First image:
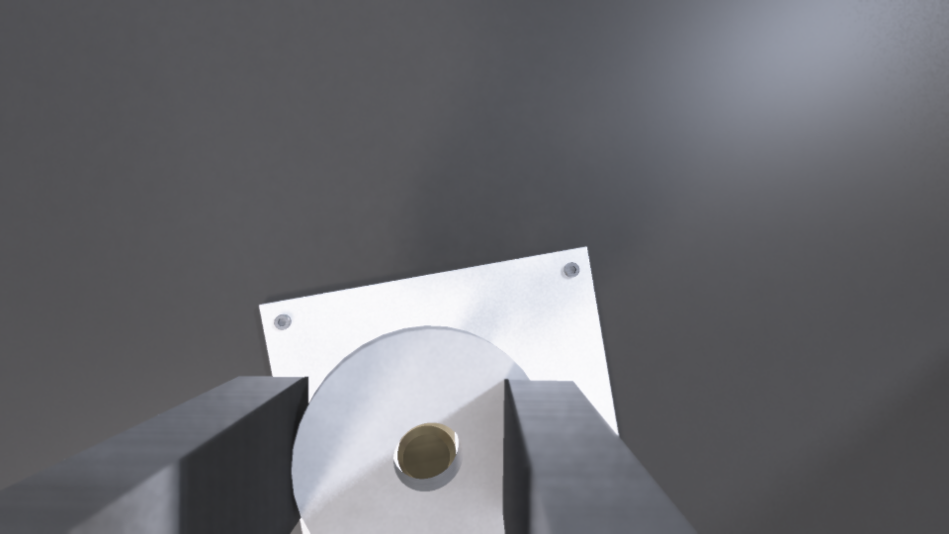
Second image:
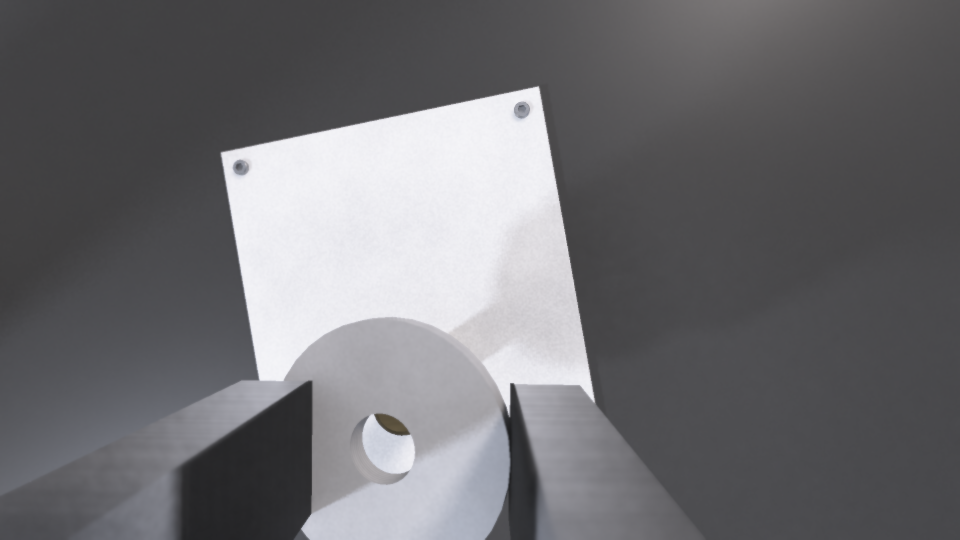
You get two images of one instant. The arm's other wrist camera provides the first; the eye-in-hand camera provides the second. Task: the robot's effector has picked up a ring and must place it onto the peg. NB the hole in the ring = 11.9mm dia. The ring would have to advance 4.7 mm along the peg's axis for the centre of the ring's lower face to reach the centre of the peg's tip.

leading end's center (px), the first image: x=425, y=446
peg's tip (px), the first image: x=426, y=457
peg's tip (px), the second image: x=399, y=408
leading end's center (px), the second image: x=392, y=439
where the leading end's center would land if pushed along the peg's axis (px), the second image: x=399, y=430
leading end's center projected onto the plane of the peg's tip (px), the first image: x=426, y=435
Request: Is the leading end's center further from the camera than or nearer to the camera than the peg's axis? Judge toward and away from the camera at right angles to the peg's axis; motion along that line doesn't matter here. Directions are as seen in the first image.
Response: nearer
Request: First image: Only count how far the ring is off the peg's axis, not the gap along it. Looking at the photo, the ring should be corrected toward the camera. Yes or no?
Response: No
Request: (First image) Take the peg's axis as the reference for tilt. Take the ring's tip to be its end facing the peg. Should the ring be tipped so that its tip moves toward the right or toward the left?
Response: Its tip should move toward the right.
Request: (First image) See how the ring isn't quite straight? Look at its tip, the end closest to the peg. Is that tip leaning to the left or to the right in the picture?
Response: Left
